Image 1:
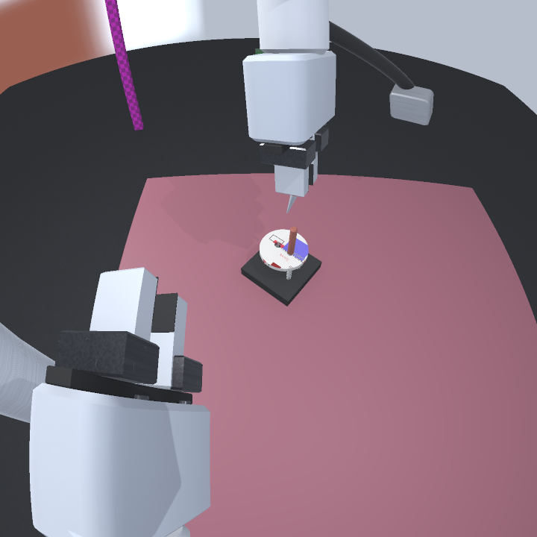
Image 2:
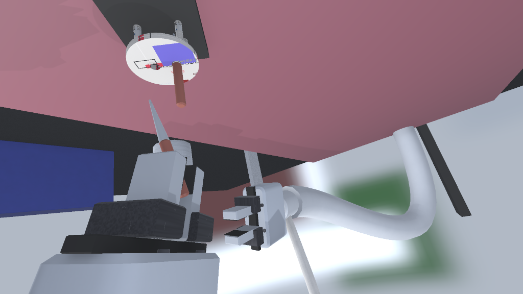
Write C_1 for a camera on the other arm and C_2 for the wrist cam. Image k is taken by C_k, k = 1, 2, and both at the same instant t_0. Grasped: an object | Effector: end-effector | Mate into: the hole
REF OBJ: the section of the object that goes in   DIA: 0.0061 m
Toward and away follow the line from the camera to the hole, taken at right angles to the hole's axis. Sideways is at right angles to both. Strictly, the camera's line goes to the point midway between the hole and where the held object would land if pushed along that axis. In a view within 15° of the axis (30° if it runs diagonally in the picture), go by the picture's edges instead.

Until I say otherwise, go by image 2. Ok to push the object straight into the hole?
Not yet. Tilt the object's rear end 13° to the left, pivoting on its tip. Shift the object 4.8 mm to the right and 10.9 mm further from the camera. Then guide it straight in.
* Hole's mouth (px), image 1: (277, 244)
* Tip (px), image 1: (287, 212)
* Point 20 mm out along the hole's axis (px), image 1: (279, 232)
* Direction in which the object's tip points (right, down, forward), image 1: [-0.15, 0.38, 0.91]
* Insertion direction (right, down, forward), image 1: [-0.03, 0.55, 0.84]
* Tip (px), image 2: (149, 100)
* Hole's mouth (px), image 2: (155, 66)
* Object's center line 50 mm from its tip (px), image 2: (174, 170)
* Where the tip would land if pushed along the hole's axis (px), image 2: (147, 55)
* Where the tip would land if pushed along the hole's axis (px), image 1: (284, 237)

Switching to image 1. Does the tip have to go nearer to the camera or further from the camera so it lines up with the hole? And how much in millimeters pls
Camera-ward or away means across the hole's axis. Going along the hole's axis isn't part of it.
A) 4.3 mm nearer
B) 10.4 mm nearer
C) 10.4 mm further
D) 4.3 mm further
B

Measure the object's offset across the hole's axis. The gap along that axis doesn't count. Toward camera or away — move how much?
10.4 mm toward the camera.
